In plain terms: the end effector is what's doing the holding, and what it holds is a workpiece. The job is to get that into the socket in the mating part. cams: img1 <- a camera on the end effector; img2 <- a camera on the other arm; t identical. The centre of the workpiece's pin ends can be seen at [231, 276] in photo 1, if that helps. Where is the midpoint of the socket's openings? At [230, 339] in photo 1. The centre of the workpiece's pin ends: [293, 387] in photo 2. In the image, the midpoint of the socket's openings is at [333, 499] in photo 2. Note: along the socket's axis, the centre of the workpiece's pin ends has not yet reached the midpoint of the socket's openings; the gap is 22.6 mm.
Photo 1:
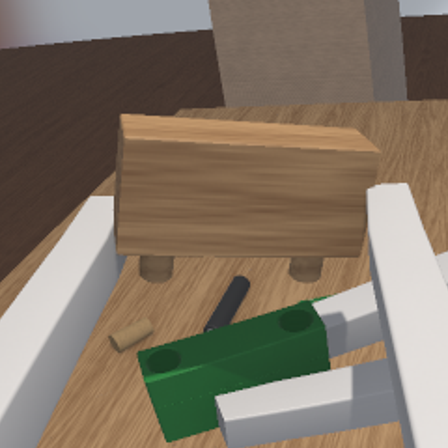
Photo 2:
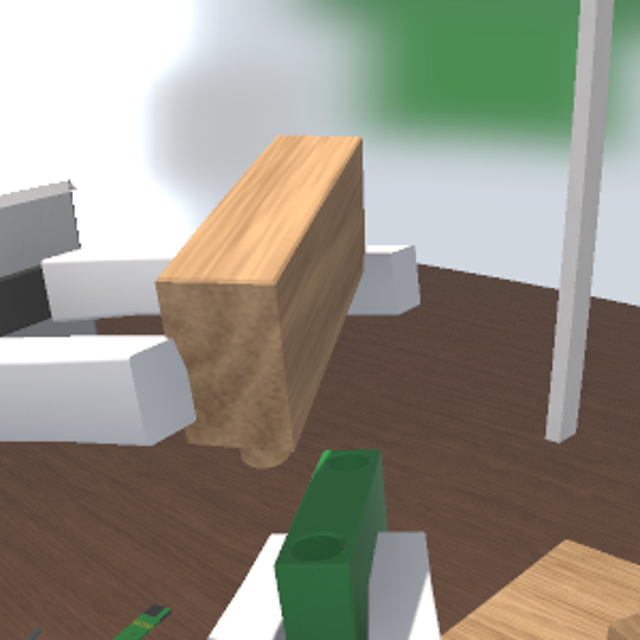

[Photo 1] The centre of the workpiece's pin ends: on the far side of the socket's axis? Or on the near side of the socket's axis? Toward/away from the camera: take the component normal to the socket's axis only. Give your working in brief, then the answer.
Photo 1: leading end at [231, 276], socket at [230, 339]
Photo 2: leading end at [293, 387], socket at [333, 499]
Let g be the gap along the axis, d the offset away from photo 1's camera, and s the offset to the right in photo 1
s ≈ 3.7 mm
In photo 1 it looks 14.3 mm out along the axis: 0.75 g + 0.67 d - 0.01 s = 14.3
In photo 2 it looks 19.6 mm out along the axis: 0.91 g - 0.15 d - 0.4 s = 19.6
Solving: g = 22.5 mm, d = -3.8 mm
Final answer: near side
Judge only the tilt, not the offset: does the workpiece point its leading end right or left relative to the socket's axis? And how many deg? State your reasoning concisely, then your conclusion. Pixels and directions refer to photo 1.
Leading end at [231, 276]
30 mm back along its center line: [247, 156]
If it were straight, that would be at [209, 164]
The difference has a component of 39.4 px right
At about 4.65 px/mm, that's 39.4 / 4.65 = 8.5 mm
Its rear end leans asin(8.5 / 30) = 16° that way, so its leading end points left
Final answer: left, 16°
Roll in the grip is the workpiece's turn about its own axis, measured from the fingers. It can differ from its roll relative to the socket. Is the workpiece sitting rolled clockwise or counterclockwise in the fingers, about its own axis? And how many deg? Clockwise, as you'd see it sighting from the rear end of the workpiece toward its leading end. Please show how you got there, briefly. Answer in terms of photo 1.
Across its leading end, its midline runs from [139, 275] to [318, 276]
Square in the fingers, that would run from [142, 259] to [323, 292]
So it's rolled about 21° counterclockwise
Final answer: counterclockwise, 21°
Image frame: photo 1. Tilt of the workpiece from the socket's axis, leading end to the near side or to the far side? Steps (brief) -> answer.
If it were straight, the workpiece would be seen about 53° from end-on
It's seen about 61° from end-on
Its rear end leans 61 - 53 = 8° to the far side, so its leading end points to the near side
Final answer: near side
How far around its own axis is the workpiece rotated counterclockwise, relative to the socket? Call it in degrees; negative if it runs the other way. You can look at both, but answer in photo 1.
-4
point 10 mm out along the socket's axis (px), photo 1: [223, 310]
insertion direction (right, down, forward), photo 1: [0.09, 0.89, 0.44]
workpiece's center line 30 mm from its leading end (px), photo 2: [278, 226]
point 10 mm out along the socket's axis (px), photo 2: [328, 448]
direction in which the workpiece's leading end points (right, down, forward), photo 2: [-0.02, 0.76, 0.66]
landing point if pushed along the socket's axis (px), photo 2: [308, 506]
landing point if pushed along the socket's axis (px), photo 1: [246, 346]
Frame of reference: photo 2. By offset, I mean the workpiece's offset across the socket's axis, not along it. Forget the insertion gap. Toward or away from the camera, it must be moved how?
Away from the camera
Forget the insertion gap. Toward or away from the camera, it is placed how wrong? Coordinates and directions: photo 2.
Too much toward the camera
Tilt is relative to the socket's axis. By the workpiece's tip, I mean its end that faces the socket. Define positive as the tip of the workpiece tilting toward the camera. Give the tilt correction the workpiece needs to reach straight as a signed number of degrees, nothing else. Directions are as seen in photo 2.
18
